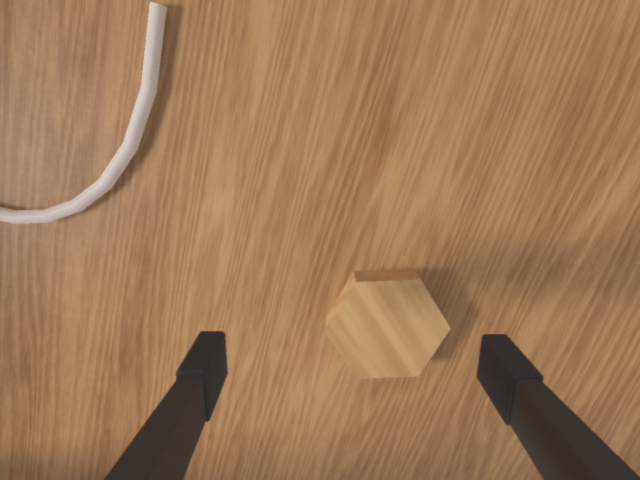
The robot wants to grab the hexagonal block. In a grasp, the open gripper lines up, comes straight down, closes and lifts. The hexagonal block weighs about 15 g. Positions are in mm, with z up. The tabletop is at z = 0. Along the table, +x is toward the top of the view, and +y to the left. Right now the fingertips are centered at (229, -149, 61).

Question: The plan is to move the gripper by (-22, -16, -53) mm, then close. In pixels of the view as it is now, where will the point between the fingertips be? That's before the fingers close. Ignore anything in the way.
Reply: (378, 330)

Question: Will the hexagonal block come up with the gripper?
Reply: Yes
